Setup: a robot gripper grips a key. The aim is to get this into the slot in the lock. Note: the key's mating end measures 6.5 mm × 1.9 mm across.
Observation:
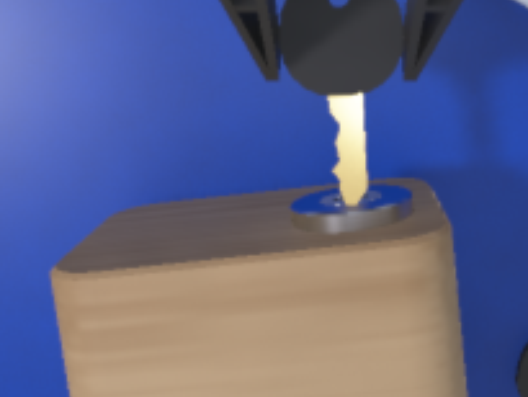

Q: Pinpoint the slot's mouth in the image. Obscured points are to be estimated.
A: (350, 197)
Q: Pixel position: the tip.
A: (351, 204)
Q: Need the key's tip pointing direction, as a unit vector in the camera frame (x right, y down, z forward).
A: [0.06, 1.00, 0.05]
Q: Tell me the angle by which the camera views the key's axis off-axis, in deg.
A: 82.4°
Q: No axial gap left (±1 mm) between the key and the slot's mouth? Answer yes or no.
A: Yes
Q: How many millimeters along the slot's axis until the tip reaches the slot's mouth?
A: 0.3 mm
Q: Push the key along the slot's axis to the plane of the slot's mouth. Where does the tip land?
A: (351, 205)
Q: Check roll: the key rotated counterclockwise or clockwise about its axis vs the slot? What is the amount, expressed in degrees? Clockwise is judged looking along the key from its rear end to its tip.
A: Hard to tell from this view: somewhere between 11.0° clockwise and 25.0° counterclockwise. I'd look again from closer, or from another side.
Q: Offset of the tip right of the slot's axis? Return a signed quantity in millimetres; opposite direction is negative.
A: 0.0
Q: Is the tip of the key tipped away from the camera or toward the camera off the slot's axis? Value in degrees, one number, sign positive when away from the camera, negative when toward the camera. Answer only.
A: -5.2
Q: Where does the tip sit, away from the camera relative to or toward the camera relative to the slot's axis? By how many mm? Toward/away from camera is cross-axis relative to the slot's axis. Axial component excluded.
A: Hard to tell from this view: probably between 10.0 mm toward and 1.0 mm away. I'd look again from closer, or from another side.
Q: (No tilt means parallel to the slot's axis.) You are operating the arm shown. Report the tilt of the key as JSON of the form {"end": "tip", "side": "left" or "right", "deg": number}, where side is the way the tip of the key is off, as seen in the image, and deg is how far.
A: {"end": "tip", "side": "left", "deg": 2.8}
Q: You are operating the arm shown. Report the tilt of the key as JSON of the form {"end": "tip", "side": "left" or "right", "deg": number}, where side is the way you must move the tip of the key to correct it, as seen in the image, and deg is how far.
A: {"end": "tip", "side": "right", "deg": 2.8}
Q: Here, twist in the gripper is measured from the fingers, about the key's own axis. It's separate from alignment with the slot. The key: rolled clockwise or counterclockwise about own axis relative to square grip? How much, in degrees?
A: Unclear from this view: probably between 26.0° clockwise and 10.0° counterclockwise. A closer look or another angle would help.
